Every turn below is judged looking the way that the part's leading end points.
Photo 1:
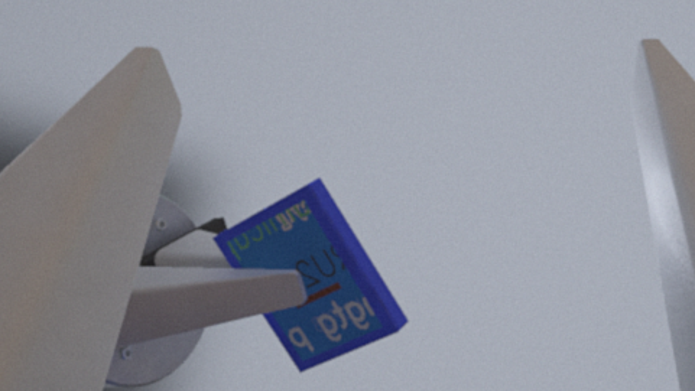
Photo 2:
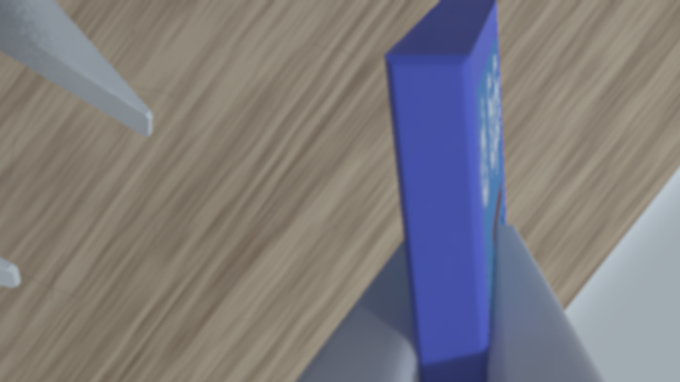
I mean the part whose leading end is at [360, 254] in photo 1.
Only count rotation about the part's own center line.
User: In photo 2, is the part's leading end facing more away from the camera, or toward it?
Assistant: away
